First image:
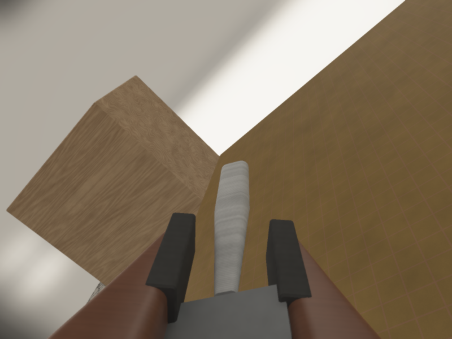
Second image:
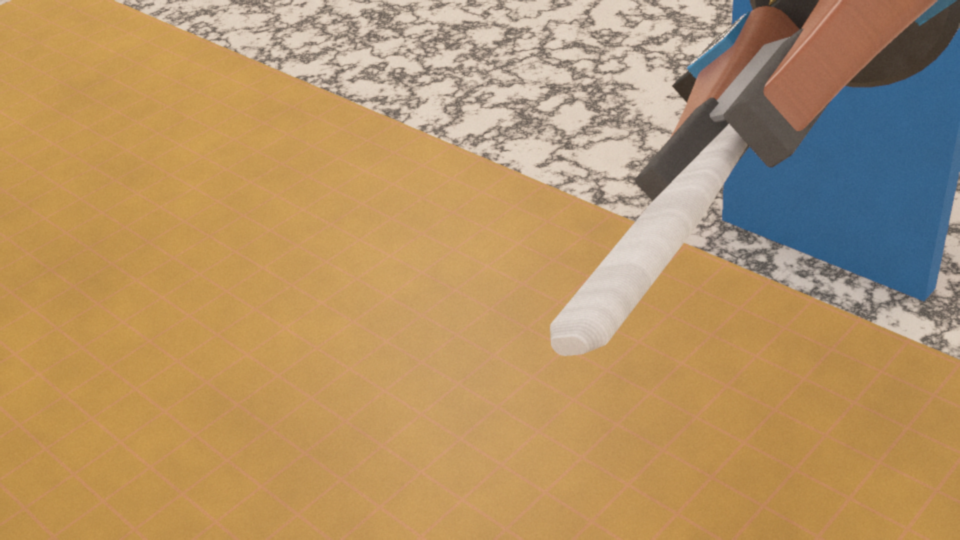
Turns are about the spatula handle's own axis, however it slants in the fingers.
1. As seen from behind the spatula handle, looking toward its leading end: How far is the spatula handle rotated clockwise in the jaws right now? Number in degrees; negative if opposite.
-18.9
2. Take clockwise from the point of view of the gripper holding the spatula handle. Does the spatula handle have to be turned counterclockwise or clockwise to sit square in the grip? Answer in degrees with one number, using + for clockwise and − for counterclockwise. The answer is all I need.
18.9
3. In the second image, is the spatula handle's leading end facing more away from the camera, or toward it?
Toward
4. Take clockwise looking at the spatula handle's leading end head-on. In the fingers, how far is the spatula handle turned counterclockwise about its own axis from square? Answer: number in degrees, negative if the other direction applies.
-18.9
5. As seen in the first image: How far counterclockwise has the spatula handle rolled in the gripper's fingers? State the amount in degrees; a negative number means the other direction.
18.9
